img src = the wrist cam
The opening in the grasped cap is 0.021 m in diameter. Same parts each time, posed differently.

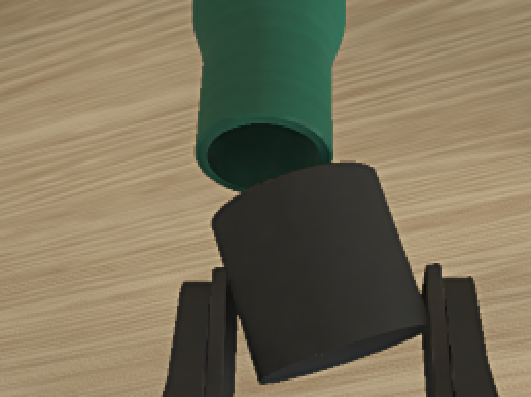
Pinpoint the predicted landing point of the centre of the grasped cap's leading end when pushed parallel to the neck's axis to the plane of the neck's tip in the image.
[294, 169]

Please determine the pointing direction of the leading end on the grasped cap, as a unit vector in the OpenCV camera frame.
[-0.31, -0.92, 0.26]

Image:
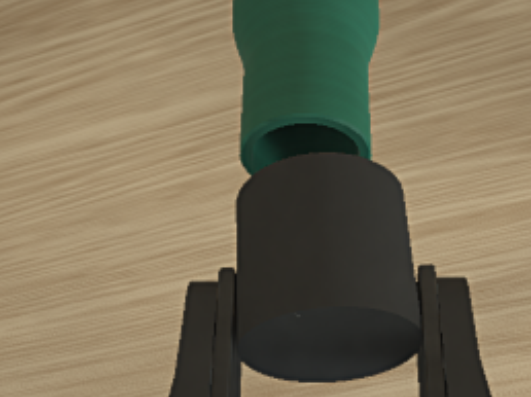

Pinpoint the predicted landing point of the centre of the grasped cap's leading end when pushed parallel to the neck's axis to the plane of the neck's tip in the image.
[319, 164]

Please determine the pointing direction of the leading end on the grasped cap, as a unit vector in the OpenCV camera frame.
[-0.05, -0.84, 0.53]

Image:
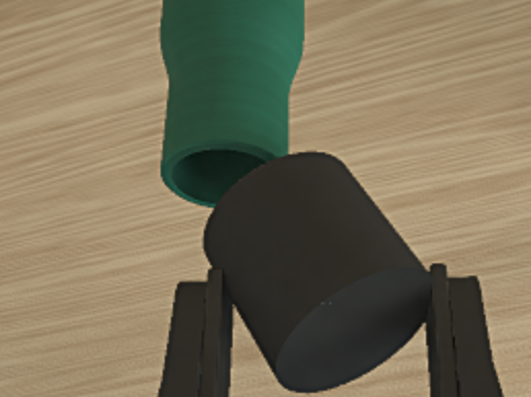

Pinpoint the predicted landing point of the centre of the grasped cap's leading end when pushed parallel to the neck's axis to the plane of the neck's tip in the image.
[279, 168]

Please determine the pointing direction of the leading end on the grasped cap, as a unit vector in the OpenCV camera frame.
[-0.47, -0.67, 0.57]

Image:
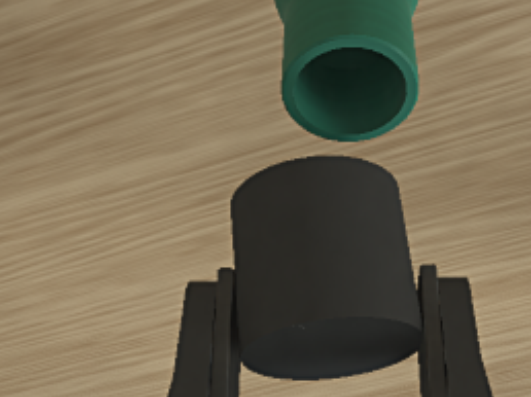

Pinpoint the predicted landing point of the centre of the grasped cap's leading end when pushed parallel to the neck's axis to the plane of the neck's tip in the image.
[314, 151]

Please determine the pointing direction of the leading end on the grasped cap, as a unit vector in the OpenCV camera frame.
[-0.10, -0.88, 0.46]

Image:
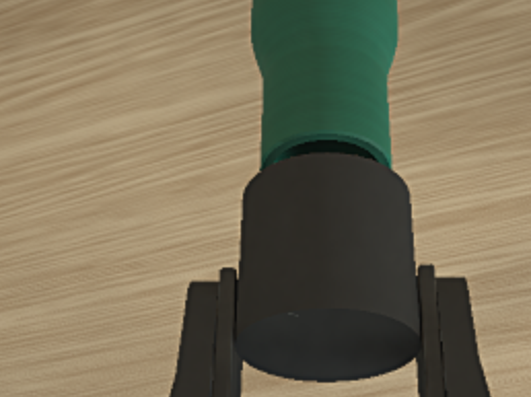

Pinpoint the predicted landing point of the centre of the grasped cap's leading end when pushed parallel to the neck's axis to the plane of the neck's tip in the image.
[325, 172]

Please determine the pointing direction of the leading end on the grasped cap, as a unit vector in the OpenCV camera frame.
[0.00, -0.85, 0.53]

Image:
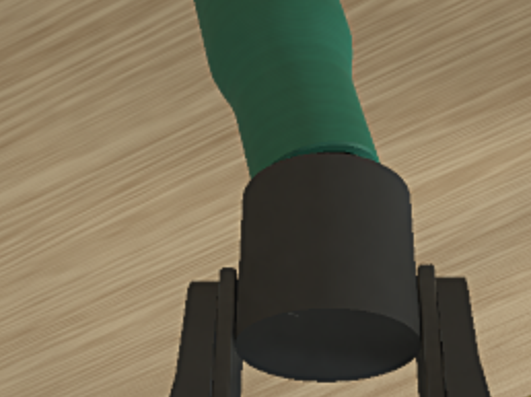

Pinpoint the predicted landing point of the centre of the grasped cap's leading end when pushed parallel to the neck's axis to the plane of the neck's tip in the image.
[318, 174]

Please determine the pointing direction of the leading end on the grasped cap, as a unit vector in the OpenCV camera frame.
[0.00, -0.85, 0.53]

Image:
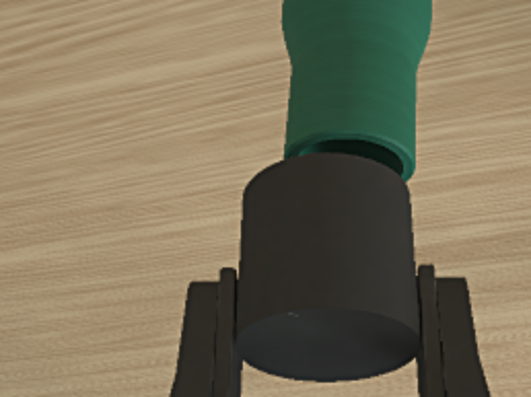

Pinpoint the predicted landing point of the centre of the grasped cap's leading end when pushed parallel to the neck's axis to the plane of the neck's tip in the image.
[328, 166]

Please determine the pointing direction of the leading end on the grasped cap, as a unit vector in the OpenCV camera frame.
[0.00, -0.85, 0.53]
